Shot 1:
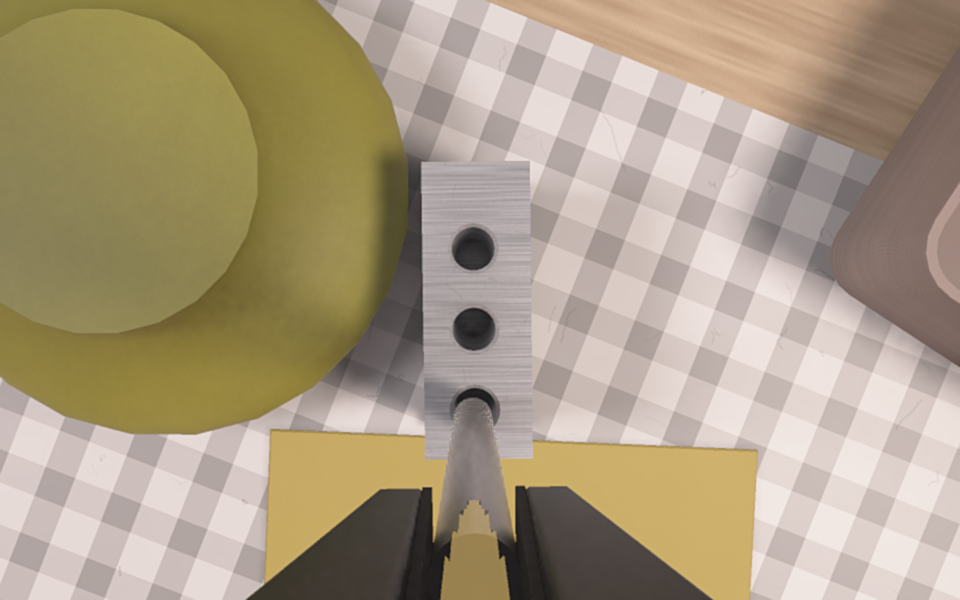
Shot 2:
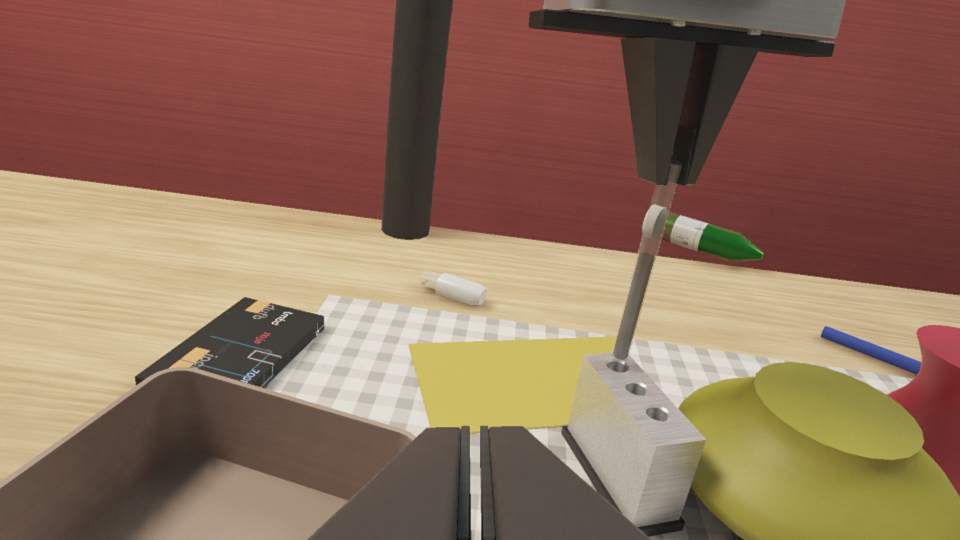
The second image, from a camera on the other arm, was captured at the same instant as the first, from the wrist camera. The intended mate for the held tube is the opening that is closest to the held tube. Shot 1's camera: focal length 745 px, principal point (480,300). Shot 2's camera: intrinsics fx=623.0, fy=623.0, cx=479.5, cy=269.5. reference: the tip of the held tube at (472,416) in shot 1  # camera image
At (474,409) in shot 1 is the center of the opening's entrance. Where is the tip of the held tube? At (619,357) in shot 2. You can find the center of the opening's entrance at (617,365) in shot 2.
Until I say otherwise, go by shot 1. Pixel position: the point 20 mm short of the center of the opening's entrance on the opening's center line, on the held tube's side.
(475,426)
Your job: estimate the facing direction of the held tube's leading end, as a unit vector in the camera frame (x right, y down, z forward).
[-0.01, 0.01, 1.00]
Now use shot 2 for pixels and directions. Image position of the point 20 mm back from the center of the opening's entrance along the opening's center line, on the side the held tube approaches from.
(626,330)
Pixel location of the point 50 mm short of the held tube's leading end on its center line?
(644,266)
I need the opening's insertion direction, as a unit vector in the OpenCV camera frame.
[-0.11, 0.90, 0.42]
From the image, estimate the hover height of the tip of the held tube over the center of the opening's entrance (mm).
4.4 mm
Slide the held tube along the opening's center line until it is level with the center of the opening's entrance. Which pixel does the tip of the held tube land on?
(617,364)
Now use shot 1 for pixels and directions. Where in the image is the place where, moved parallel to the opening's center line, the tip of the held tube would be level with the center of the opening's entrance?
(472,412)
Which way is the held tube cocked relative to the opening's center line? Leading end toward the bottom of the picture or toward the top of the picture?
down
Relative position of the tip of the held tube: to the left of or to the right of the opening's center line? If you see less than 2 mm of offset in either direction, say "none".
none
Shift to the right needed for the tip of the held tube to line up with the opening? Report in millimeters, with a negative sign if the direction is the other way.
+0.5
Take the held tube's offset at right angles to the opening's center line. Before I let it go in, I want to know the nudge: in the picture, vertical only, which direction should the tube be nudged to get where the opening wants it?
Up
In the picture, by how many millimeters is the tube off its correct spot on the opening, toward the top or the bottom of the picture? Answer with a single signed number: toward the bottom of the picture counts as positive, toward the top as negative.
+0.6 mm
